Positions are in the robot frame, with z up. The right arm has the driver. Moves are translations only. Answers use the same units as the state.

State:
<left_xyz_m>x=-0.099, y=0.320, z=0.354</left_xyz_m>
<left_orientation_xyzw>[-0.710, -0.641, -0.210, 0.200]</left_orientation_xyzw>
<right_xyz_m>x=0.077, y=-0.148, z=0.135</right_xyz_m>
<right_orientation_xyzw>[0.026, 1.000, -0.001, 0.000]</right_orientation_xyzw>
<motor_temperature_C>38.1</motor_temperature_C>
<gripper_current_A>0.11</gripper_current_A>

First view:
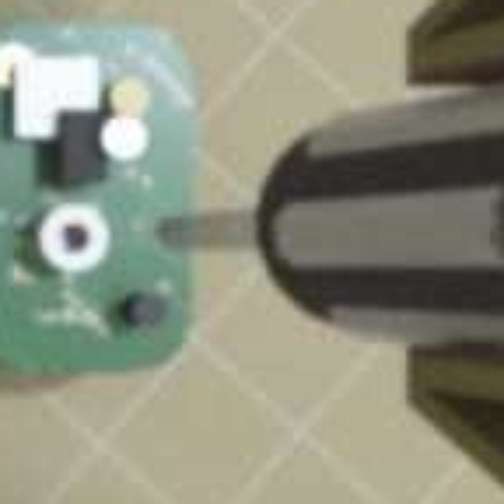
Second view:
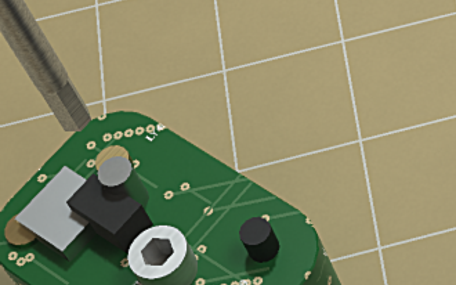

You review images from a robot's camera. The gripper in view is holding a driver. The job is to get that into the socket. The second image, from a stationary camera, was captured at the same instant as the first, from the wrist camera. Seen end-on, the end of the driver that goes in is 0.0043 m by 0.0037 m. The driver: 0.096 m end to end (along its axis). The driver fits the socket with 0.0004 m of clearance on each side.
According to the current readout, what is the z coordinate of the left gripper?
0.354 m
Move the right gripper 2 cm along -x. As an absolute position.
x=0.057, y=-0.148, z=0.135
